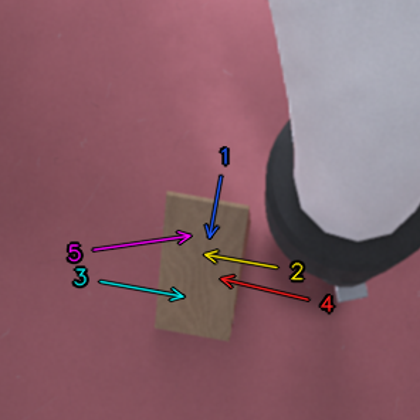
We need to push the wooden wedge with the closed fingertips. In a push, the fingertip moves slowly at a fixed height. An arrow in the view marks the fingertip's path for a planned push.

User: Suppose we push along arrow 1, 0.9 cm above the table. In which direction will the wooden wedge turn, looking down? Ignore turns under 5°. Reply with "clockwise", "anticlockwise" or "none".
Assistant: none

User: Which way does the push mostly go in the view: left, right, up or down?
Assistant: down

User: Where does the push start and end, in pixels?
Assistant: From (221, 176) to (209, 237)
